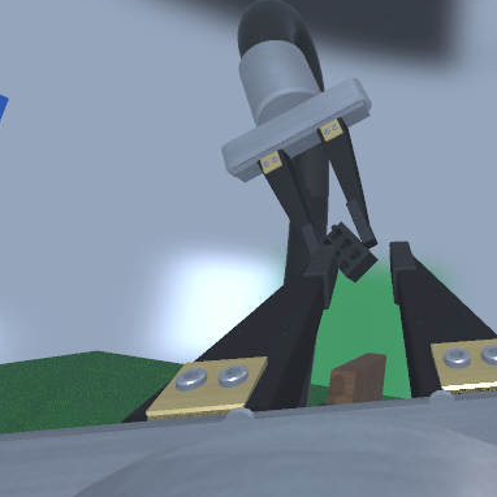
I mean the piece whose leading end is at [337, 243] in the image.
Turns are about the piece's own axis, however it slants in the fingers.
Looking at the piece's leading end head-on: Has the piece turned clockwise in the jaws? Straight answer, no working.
no
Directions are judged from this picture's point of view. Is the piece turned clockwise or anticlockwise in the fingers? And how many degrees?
18 degrees anticlockwise
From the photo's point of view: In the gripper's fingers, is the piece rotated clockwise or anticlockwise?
anticlockwise
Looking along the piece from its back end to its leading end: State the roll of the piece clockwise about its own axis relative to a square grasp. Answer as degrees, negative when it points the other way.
18
